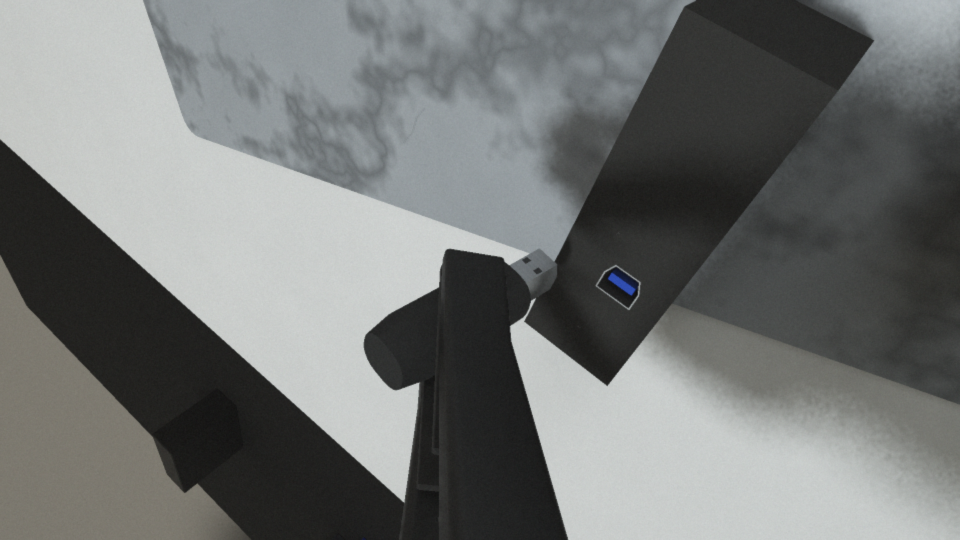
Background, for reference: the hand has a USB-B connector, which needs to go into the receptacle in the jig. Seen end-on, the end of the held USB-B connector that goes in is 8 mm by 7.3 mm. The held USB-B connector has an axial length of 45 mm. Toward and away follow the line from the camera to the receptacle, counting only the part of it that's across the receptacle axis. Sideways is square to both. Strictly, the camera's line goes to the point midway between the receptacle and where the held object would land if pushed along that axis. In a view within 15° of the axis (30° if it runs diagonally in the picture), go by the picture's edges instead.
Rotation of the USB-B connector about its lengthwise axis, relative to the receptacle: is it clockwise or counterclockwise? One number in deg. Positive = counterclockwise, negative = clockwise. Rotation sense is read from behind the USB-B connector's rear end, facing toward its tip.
0
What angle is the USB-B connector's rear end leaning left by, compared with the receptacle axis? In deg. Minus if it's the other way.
9
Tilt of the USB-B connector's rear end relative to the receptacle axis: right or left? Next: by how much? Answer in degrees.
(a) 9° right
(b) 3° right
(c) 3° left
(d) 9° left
d
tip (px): x=543, y=266
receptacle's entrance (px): x=620, y=285
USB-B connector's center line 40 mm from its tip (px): x=404, y=348
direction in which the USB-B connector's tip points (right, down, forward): [0.71, -0.39, 0.59]
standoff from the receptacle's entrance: 7.4 mm
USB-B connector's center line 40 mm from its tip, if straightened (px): x=428, y=371
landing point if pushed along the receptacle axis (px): x=560, y=251
